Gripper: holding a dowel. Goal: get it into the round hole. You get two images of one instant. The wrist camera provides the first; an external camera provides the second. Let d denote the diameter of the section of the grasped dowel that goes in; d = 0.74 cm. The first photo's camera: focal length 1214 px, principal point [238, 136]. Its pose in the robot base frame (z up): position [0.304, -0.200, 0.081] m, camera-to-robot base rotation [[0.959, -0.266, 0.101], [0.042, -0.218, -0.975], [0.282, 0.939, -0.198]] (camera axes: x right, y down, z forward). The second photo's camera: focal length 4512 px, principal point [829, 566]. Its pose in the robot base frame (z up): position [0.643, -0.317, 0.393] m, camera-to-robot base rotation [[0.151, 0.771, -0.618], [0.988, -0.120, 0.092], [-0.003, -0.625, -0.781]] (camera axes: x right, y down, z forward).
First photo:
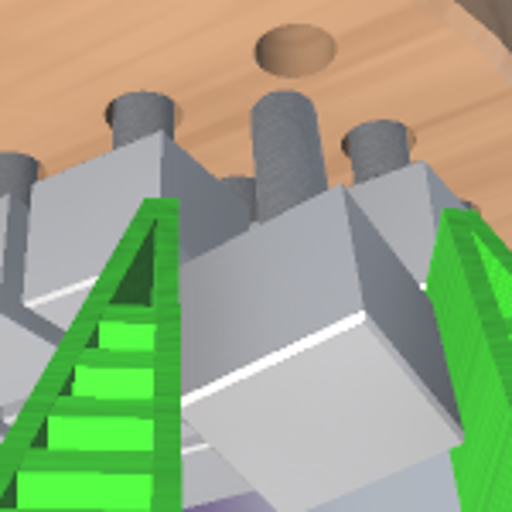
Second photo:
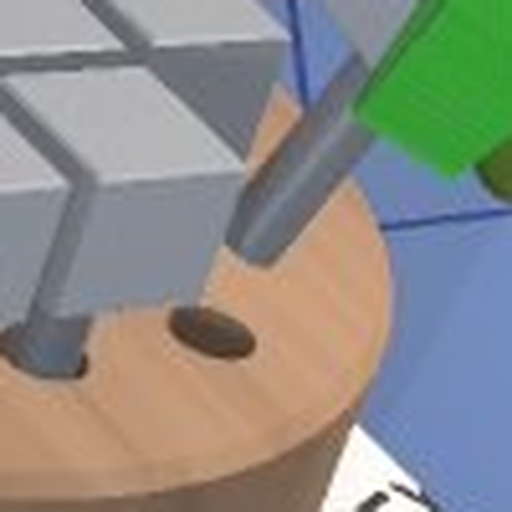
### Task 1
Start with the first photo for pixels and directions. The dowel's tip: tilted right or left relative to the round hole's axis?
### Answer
left
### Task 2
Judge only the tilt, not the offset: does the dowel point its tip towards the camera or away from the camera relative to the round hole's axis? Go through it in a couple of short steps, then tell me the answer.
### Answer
If it were straight, the dowel would be seen about 52° from end-on
It's seen about 35° from end-on
Its rear end leans 52 - 35 = 17° towards the camera, so its tip points away from the camera
So: away
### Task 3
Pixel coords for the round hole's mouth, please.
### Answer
[295, 51]
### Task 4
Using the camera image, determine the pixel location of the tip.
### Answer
[283, 117]
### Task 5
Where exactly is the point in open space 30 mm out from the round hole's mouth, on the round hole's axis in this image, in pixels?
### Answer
[312, 276]
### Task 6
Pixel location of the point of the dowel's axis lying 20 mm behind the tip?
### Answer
[298, 235]
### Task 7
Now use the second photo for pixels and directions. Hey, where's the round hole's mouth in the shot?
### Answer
[211, 332]
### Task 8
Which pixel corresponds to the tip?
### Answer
[245, 243]
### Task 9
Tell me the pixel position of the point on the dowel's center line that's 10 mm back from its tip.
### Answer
[301, 173]
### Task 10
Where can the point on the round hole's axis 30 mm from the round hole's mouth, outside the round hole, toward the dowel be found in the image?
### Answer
[301, 88]
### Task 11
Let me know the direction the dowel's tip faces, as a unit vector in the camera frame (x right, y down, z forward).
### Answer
[-0.62, 0.68, 0.38]
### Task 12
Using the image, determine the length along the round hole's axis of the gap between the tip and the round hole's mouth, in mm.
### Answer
10.1
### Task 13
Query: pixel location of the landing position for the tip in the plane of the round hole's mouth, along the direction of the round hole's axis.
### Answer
[215, 323]
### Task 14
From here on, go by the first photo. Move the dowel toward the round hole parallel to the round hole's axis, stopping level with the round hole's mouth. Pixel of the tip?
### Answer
[278, 48]
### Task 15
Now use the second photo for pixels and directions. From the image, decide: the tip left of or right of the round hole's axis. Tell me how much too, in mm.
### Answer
0.1 mm right
